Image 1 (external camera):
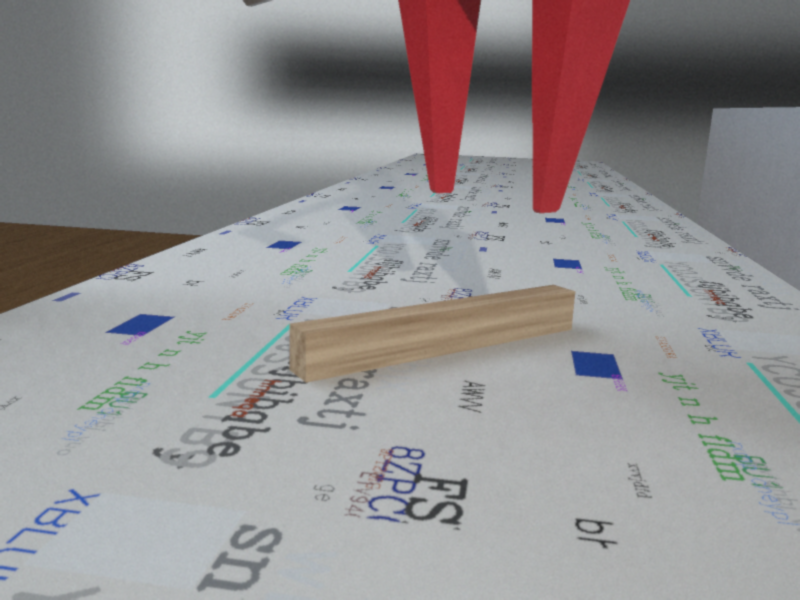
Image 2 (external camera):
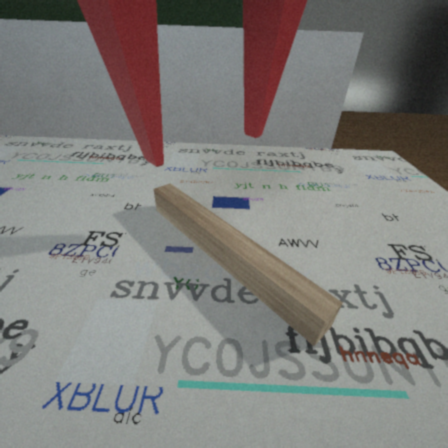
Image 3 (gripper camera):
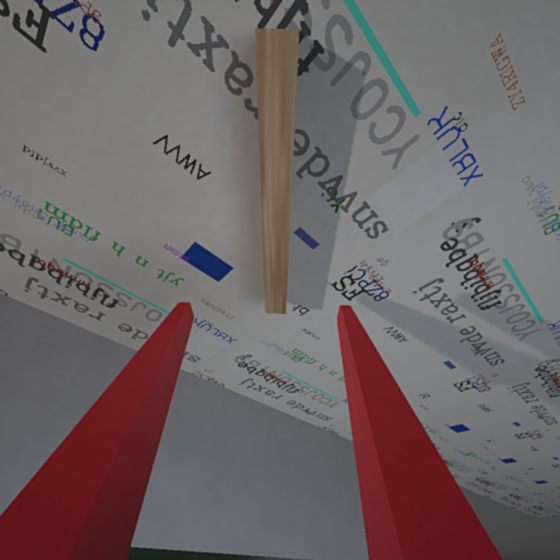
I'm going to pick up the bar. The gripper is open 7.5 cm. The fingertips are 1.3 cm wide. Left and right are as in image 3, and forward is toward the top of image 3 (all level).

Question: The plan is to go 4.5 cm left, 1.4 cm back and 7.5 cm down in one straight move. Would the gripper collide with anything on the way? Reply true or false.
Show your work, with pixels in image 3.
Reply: Path of the gripper's tip: (264, 310) to (213, 246)
Height above the table: 7.7 cm to 0.2 cm
After 6.4 cm, a finger hits the bar at (277, 254).
Answer: true
